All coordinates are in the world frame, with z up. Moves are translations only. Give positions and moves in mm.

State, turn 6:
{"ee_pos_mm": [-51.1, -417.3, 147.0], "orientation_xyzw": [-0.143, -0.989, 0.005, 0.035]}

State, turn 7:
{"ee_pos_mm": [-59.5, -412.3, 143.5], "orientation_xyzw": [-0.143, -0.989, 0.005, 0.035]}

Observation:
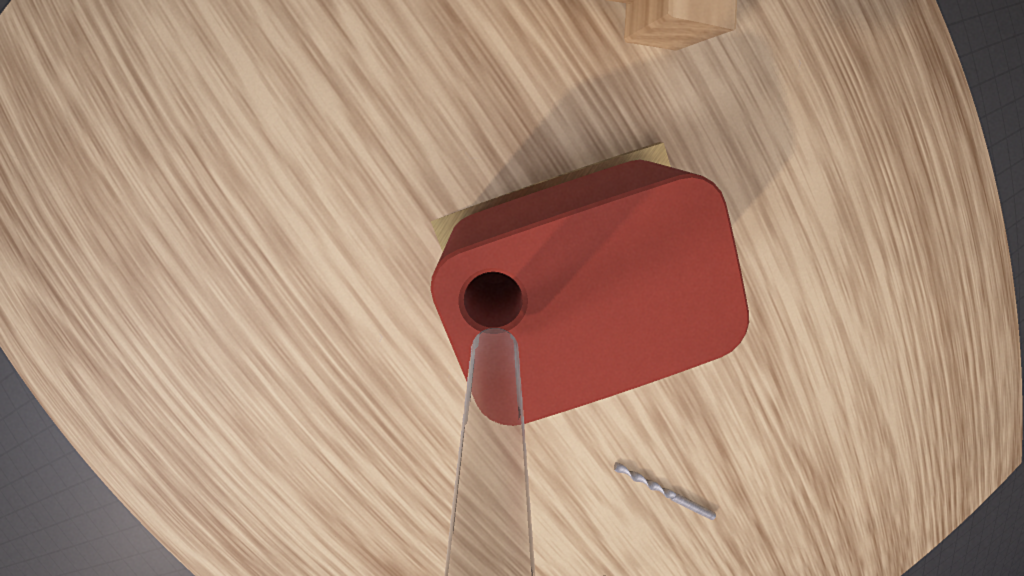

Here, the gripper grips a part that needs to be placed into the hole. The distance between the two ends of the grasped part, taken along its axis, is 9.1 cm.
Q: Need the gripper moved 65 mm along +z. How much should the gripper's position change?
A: [0.0, 0.0, 65.0]
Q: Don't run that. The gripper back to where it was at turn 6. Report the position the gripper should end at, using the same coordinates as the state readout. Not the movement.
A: [-51.1, -417.3, 147.0]
